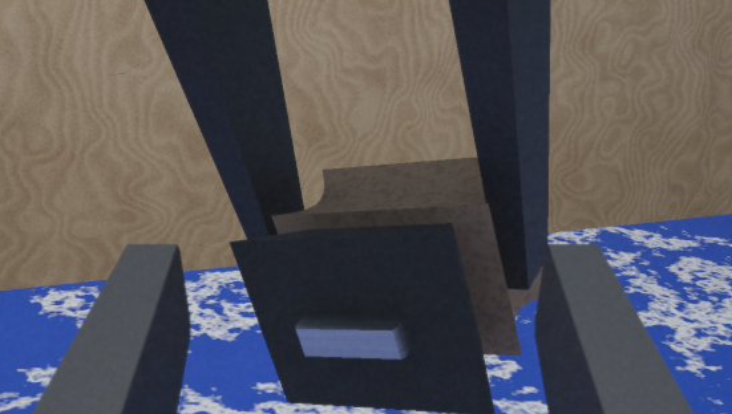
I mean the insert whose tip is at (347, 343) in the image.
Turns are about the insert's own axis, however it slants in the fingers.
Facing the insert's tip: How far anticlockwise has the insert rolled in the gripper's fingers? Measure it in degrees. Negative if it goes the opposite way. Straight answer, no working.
+5
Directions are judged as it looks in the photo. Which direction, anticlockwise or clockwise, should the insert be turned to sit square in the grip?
Clockwise
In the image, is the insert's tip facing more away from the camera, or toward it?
Toward
